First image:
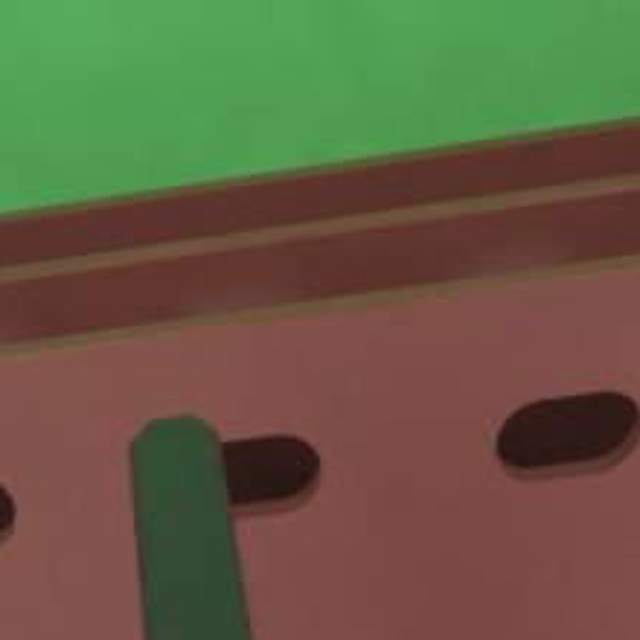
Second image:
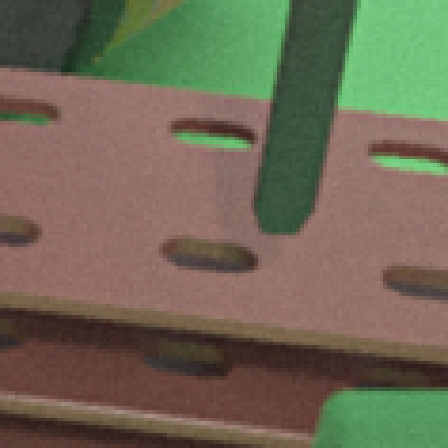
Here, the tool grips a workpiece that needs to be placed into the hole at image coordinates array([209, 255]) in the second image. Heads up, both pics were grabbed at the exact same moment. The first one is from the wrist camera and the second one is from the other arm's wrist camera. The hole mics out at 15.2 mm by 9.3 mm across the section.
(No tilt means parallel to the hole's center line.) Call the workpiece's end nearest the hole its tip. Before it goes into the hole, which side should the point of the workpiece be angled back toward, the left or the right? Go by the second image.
It should be angled back toward the left.
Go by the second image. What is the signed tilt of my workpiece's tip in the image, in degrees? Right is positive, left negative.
2°
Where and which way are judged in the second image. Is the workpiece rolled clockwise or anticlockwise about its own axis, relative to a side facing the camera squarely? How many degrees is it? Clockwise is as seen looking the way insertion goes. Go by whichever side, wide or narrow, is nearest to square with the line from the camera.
Unclear from this view: probably between 17° clockwise and 12° anticlockwise. A closer look or another angle would help.
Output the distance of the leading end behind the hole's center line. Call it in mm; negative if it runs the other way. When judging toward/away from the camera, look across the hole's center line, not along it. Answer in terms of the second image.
-13.1
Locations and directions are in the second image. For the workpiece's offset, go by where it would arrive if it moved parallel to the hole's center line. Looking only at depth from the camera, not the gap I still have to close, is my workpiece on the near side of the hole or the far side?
It's on the near side.
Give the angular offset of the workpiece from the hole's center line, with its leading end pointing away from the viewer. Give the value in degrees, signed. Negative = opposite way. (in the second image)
1
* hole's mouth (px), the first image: (251, 478)
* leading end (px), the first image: (171, 425)
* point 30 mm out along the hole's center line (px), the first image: (268, 638)
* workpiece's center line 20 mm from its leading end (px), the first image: (184, 531)
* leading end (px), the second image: (278, 232)
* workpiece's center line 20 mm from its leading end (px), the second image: (304, 102)
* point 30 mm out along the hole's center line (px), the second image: (249, 72)
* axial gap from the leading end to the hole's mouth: 13.3 mm
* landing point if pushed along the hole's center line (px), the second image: (259, 311)
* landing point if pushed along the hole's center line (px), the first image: (168, 362)
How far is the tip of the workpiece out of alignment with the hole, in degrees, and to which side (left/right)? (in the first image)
2 degrees, left
